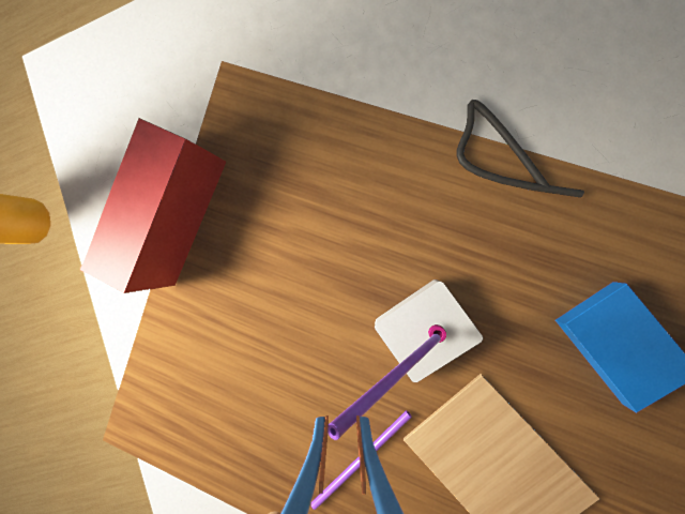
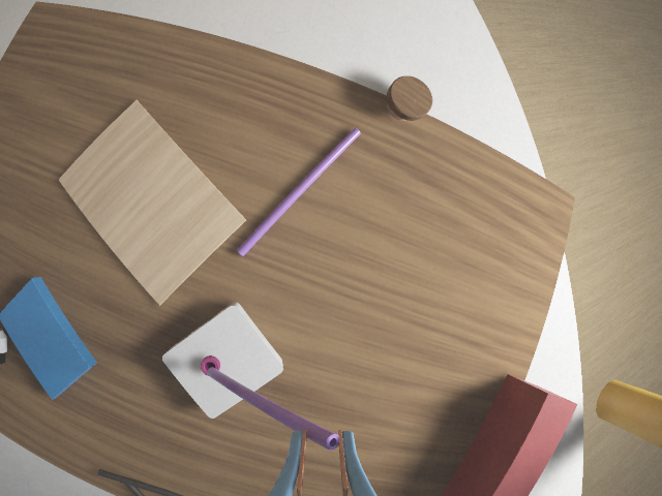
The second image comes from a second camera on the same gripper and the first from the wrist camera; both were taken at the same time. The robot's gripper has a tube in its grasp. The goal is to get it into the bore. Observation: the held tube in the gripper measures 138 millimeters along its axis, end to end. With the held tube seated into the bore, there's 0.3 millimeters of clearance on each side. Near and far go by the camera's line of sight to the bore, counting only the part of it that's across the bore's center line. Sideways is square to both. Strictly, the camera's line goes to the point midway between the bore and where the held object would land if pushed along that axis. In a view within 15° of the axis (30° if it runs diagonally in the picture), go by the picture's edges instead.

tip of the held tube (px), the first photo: (436, 338)
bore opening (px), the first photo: (438, 334)
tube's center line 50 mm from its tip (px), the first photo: (412, 360)
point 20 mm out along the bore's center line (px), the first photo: (442, 341)
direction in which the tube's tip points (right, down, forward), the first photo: [0.59, -0.08, 0.80]
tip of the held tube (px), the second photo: (211, 372)
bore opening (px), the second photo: (209, 367)
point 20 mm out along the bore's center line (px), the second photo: (205, 375)
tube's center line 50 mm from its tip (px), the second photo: (240, 390)
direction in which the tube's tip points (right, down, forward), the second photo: [-0.59, 0.08, 0.80]
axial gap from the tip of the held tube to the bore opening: 11.0 mm
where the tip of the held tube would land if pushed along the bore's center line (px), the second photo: (214, 367)
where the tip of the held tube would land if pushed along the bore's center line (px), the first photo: (434, 334)
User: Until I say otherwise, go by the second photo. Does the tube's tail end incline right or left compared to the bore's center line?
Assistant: right
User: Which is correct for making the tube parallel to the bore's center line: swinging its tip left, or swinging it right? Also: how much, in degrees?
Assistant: right, 23°
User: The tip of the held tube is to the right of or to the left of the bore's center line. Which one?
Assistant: right
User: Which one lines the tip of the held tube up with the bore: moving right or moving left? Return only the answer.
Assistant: left
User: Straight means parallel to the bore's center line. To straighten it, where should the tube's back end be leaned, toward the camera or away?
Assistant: It should be leaned away from the camera.
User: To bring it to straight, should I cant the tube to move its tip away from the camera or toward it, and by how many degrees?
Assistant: Tip toward the camera, 18°
